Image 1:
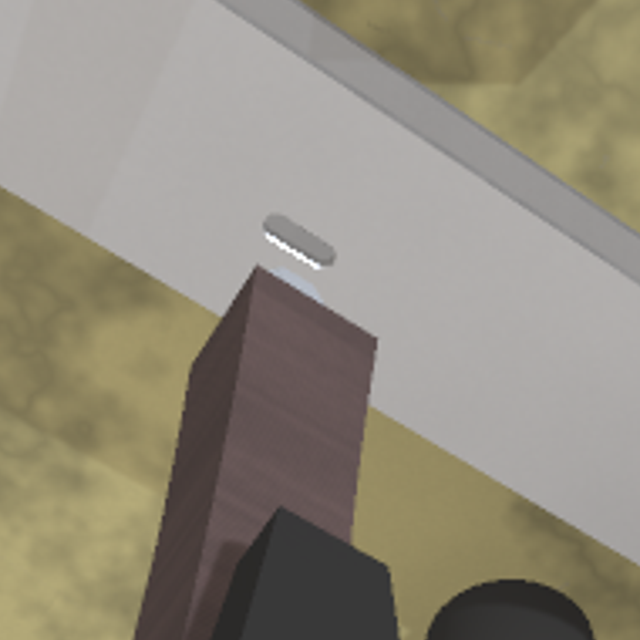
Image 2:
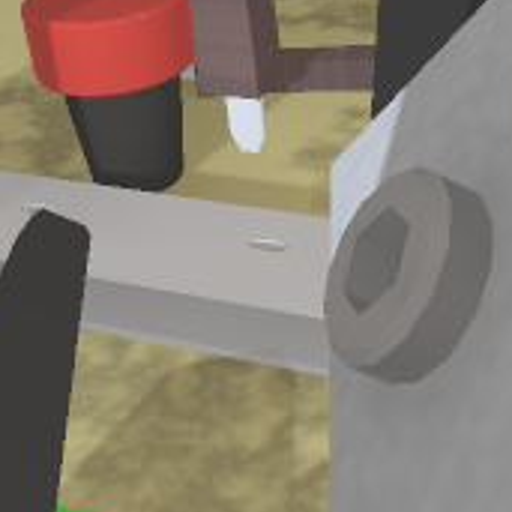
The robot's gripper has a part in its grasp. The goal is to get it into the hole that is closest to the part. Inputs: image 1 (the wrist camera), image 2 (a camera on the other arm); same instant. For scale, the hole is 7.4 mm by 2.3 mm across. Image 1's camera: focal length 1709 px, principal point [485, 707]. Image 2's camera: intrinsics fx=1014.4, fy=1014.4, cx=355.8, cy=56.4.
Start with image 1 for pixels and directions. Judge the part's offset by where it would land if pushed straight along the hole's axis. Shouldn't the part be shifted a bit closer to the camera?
No
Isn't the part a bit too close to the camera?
Yes
